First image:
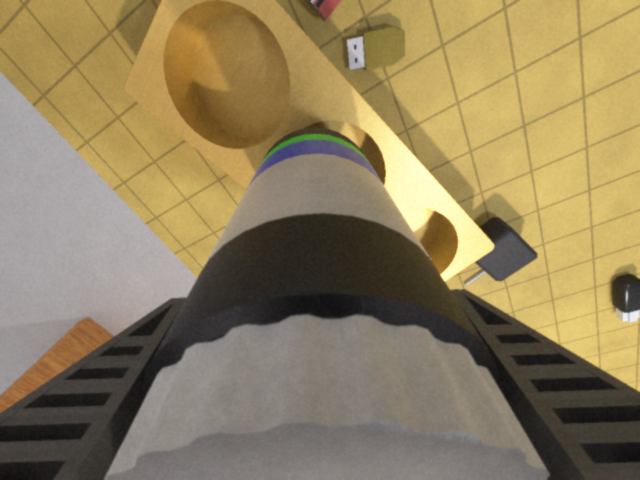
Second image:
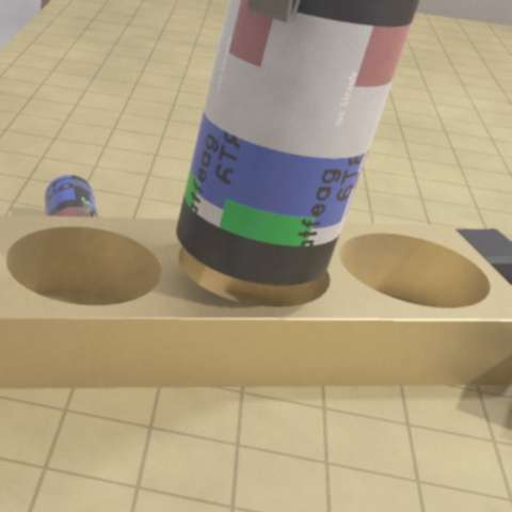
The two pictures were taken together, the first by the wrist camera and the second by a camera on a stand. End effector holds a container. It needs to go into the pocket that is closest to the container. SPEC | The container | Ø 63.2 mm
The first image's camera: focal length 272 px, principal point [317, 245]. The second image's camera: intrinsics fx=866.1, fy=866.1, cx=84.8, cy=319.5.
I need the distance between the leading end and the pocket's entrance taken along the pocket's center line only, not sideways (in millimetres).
11.6

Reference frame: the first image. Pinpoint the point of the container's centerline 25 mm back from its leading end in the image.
[315, 205]

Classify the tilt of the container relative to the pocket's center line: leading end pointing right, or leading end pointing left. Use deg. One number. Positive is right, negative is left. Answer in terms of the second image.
-3

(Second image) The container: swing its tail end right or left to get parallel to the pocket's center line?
Left

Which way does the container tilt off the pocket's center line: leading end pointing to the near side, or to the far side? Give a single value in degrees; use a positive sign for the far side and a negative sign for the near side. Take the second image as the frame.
-3

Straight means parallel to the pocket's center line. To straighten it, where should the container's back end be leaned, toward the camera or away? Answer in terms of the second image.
It should be leaned toward the camera.

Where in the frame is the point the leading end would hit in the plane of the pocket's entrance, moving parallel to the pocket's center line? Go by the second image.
[245, 273]

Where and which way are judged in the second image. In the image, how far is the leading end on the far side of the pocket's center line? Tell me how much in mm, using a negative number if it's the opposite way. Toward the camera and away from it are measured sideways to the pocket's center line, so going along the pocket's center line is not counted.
-8.4

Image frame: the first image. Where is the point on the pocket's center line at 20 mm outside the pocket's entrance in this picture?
[330, 190]

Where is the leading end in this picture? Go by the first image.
[315, 187]

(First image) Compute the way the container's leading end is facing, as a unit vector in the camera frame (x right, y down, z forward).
[-0.02, -0.54, 0.84]

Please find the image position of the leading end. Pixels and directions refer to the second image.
[250, 249]

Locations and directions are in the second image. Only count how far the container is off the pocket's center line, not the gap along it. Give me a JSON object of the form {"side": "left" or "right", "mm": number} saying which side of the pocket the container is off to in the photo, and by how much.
{"side": "left", "mm": 2.8}

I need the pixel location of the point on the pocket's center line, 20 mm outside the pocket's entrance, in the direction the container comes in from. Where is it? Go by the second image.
[263, 223]

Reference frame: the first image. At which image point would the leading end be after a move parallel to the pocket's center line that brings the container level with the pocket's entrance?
[316, 180]

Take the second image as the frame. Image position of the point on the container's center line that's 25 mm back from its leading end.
[266, 193]

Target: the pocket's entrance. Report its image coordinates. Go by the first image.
[331, 179]

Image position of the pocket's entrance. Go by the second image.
[253, 265]
